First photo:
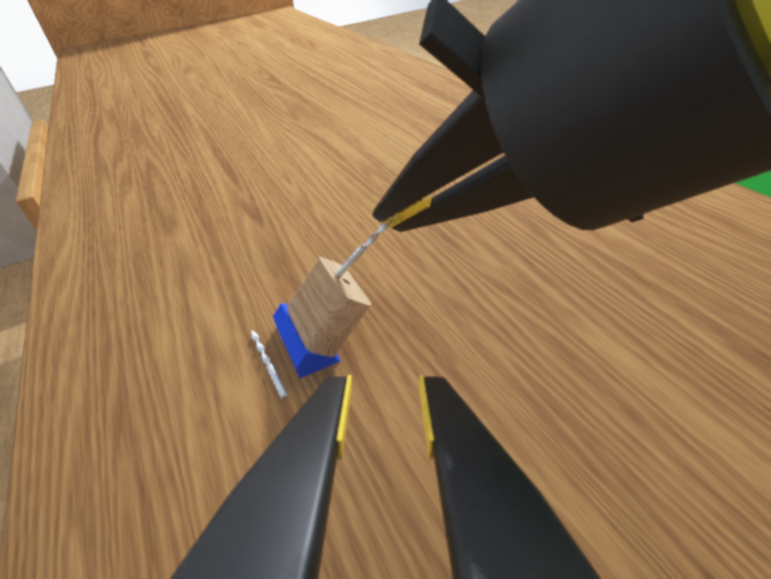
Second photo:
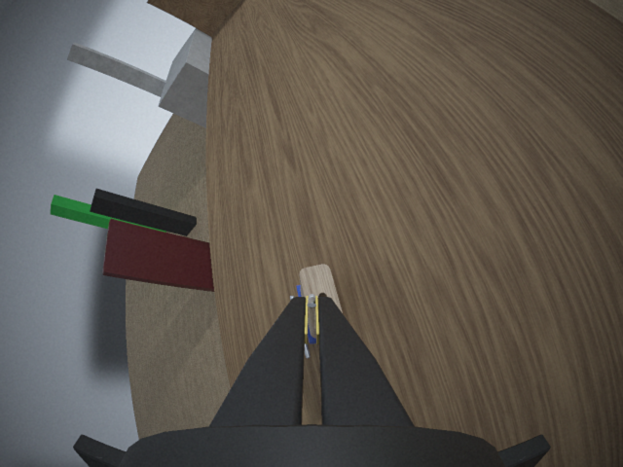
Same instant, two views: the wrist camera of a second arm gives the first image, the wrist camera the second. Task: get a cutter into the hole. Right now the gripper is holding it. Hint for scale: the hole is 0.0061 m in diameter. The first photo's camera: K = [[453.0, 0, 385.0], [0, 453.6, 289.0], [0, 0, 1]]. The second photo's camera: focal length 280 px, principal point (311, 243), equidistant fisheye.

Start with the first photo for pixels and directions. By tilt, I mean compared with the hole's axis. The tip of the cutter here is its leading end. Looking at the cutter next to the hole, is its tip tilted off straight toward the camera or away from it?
Its tip is tilted off away from the camera.
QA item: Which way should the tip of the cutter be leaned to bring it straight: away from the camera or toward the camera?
The tip should be leaned 19° toward the camera.
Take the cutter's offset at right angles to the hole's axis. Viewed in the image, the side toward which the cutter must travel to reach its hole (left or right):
Right
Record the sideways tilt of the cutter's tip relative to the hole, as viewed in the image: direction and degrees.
Left, 8°
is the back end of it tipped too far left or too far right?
right
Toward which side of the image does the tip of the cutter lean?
Left
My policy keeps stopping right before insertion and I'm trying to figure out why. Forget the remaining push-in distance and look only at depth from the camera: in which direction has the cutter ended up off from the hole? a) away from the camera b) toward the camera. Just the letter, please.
b
